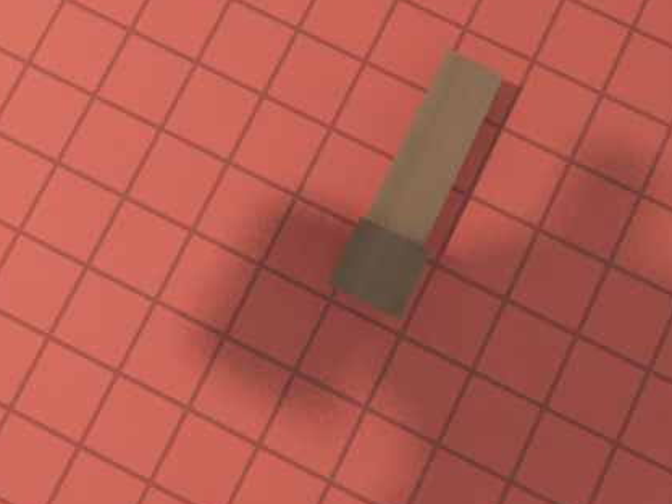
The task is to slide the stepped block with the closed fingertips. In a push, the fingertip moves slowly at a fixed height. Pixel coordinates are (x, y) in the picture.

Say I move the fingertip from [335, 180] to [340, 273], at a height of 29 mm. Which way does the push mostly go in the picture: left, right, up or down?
down

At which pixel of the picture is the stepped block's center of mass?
[402, 214]

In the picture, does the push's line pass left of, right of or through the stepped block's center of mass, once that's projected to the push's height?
Left of it

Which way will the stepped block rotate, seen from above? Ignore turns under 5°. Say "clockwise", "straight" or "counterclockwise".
counterclockwise
